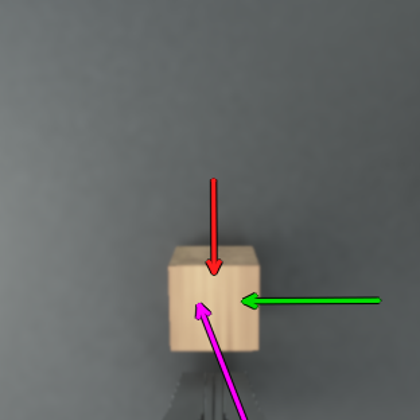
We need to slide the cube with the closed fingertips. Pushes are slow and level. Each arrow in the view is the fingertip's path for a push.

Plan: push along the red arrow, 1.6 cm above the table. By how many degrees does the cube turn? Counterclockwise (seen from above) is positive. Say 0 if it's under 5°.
0
